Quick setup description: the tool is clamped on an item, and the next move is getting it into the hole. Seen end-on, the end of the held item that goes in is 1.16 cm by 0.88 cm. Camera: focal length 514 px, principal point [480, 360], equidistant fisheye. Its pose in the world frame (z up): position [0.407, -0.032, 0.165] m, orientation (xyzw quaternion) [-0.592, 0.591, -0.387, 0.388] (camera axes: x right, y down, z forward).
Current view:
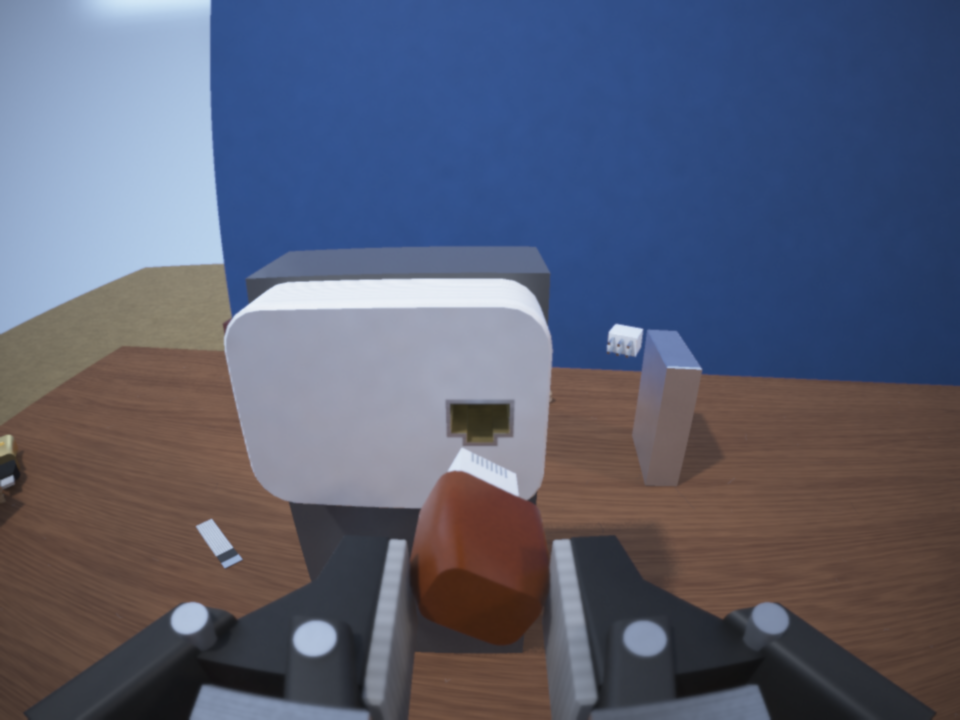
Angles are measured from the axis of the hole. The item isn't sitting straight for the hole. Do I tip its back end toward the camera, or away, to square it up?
Away
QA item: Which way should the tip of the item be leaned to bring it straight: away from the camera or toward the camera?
The tip should be leaned 9° toward the camera.
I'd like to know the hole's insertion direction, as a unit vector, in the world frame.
[1.00, 0.00, 0.00]
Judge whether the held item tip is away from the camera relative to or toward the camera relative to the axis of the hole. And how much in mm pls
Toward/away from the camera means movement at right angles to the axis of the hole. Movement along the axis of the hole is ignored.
away, 5.2 mm
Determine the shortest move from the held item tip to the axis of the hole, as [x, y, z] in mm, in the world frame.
[0.0, 0.1, 5.2]
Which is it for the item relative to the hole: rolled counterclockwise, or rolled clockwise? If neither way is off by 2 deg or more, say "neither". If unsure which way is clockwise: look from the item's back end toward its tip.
clockwise
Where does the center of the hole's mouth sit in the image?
[480, 418]
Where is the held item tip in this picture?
[480, 474]
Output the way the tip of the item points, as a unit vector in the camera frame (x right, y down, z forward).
[0.00, -0.26, 0.97]
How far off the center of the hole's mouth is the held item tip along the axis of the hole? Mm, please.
12.2 mm
